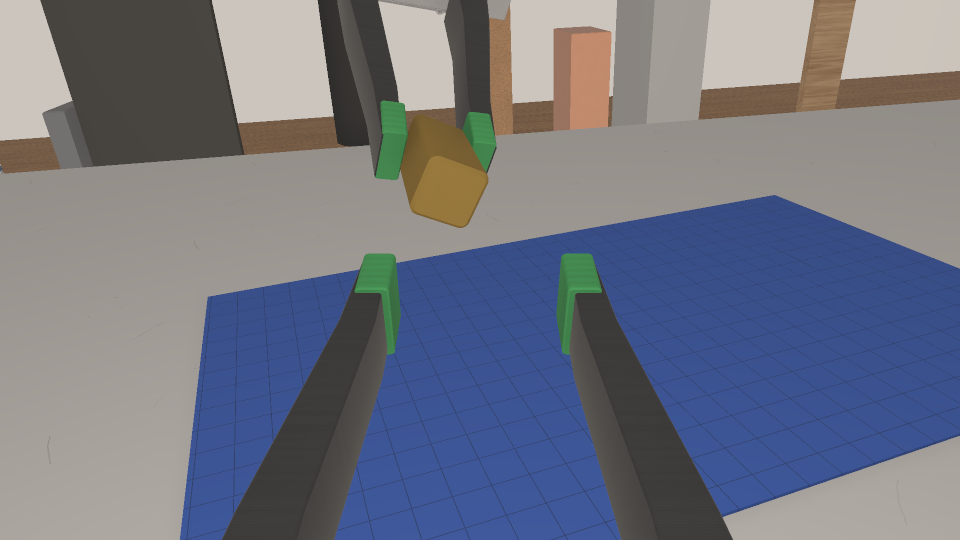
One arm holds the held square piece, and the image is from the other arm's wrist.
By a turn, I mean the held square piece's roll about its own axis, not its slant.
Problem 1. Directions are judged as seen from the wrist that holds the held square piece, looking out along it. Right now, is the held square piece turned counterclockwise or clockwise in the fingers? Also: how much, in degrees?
Counterclockwise, 14°
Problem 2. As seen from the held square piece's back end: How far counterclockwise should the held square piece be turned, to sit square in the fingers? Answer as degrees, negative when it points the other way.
-14
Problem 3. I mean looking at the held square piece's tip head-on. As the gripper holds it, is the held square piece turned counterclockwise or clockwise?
Clockwise
